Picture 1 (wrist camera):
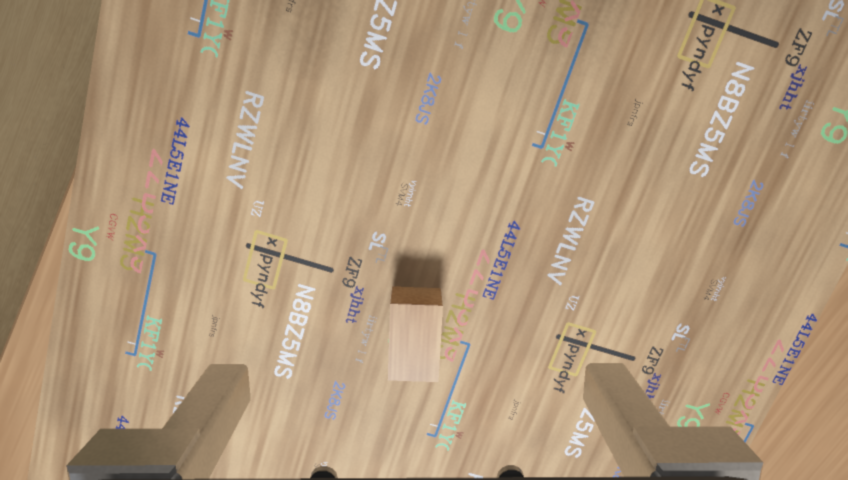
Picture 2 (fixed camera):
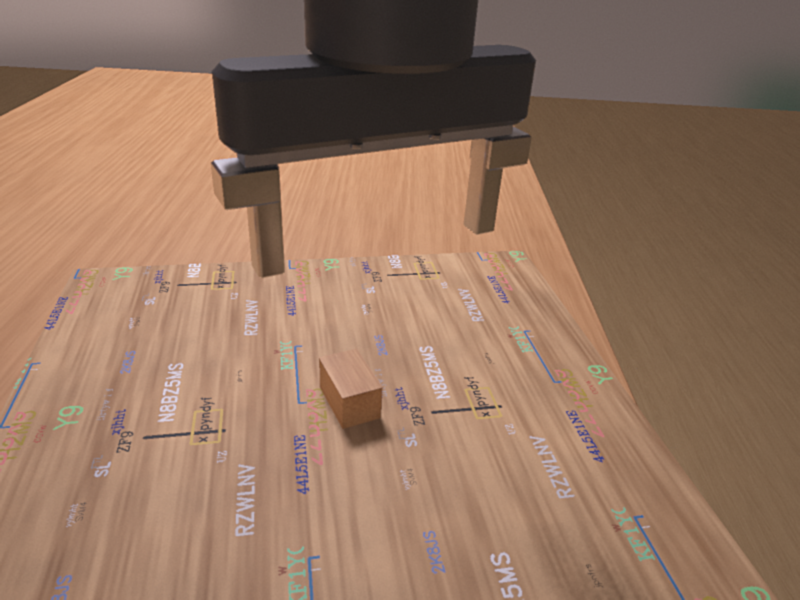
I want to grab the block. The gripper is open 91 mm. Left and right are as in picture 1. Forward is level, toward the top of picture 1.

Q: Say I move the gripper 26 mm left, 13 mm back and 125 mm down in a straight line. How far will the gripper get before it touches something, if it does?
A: About 122 mm
